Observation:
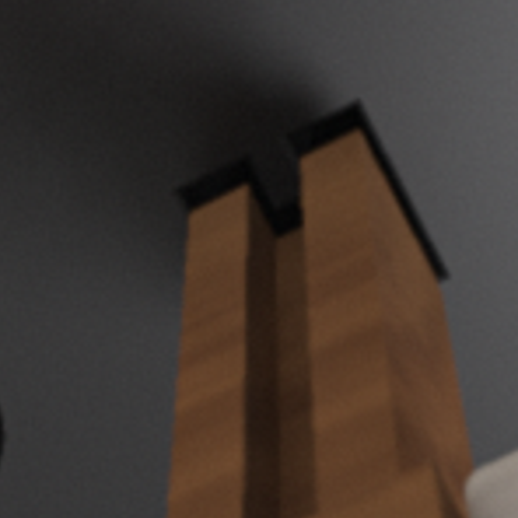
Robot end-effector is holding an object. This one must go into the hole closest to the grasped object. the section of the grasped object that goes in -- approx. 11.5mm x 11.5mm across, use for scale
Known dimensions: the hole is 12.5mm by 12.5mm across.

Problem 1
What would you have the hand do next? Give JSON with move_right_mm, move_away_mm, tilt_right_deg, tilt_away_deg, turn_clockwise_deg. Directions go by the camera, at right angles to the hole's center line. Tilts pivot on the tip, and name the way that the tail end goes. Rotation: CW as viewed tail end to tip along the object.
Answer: {"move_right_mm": -0.2, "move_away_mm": 0.4, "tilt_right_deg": 0, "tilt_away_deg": 0, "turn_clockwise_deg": 0}
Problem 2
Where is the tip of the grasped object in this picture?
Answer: (316, 249)
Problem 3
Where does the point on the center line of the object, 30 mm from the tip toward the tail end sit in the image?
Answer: (327, 434)
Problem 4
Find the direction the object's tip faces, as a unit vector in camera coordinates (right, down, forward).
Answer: [0.00, -0.41, 0.91]
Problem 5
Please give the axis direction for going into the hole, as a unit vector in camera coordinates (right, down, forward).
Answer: [0.00, -0.42, 0.91]
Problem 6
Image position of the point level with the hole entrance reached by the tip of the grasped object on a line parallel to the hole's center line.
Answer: (315, 228)
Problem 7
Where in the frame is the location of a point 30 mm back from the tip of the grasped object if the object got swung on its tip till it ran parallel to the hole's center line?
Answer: (327, 436)
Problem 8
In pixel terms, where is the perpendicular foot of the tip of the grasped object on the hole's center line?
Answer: (313, 255)
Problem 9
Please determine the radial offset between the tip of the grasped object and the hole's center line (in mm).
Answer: 0.4 mm
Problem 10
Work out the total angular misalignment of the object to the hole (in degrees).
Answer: 0°
